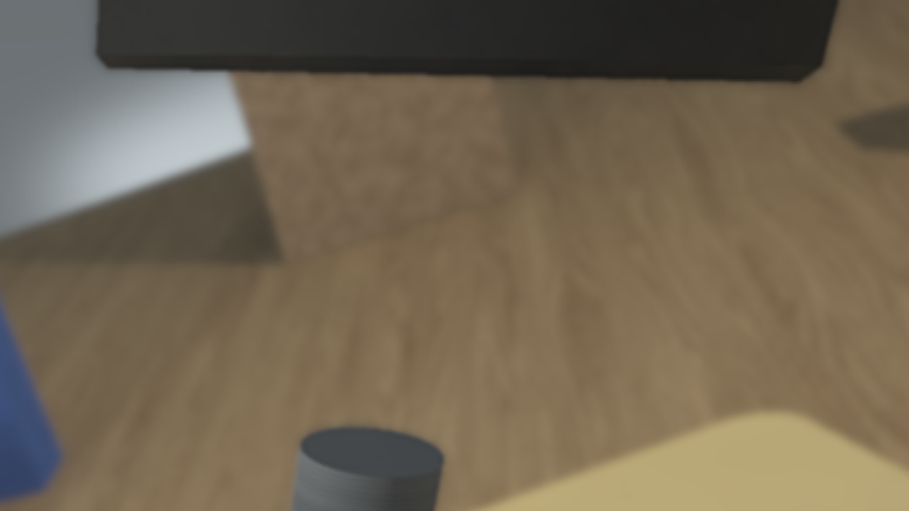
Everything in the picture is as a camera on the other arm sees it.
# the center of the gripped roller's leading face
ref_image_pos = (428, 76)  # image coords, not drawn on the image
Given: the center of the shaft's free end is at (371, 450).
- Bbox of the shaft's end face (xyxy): [299, 425, 445, 477]
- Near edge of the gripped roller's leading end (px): (428, 76)
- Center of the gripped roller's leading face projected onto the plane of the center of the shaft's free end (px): (373, 435)
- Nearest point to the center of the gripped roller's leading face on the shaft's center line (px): (428, 80)
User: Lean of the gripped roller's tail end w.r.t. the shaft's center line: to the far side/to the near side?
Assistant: Far side
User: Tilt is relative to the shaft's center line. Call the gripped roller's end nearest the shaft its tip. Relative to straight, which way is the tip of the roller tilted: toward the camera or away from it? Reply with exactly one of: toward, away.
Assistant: toward
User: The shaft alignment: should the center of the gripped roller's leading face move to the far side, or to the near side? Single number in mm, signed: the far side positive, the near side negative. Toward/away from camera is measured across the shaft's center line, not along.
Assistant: -2.8
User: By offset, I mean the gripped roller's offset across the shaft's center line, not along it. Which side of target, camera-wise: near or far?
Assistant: Far.
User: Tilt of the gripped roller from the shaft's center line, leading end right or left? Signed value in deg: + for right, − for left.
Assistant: +1
